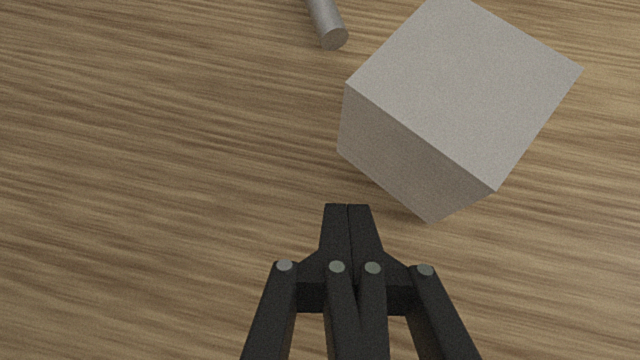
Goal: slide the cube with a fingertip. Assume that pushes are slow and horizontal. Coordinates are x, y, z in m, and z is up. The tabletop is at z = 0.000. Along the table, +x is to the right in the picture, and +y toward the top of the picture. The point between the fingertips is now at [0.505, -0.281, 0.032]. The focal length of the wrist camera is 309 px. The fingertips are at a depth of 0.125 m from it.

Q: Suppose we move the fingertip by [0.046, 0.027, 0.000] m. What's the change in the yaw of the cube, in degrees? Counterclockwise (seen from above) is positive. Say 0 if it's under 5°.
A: 28
